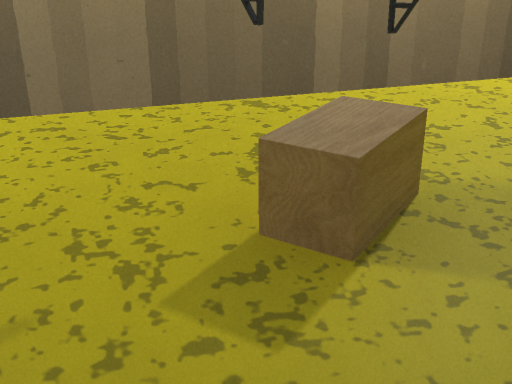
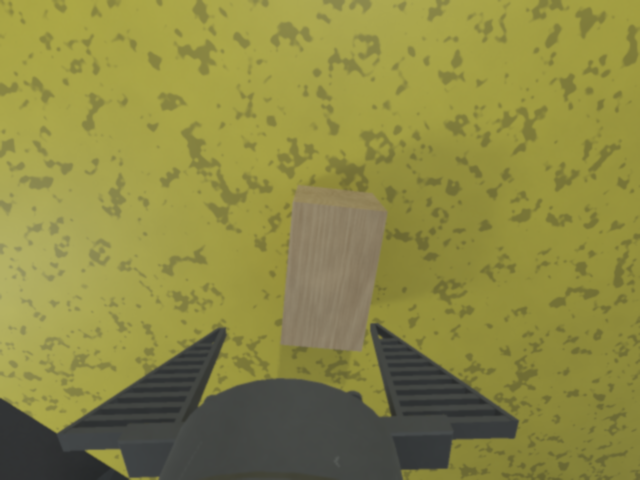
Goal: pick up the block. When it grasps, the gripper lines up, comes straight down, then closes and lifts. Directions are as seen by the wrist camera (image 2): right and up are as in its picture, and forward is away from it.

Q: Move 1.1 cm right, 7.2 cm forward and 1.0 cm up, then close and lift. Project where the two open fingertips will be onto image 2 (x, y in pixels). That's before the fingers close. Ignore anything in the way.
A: (276, 284) and (370, 282)

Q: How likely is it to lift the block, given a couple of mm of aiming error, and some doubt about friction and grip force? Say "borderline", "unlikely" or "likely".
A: likely

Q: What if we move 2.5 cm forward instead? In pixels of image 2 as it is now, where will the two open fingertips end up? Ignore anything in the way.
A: (240, 317) and (362, 314)

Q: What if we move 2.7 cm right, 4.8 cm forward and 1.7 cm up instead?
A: (297, 277) and (404, 274)

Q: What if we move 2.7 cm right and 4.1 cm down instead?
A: (290, 427) and (434, 423)

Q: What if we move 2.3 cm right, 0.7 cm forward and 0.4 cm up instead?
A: (283, 318) and (420, 315)

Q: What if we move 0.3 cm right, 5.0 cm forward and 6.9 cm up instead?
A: (256, 188) and (361, 185)

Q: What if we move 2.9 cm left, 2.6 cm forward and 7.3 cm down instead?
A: (182, 461) and (304, 458)

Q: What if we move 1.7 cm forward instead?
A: (236, 321) and (364, 317)

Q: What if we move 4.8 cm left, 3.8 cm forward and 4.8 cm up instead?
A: (158, 222) and (271, 219)
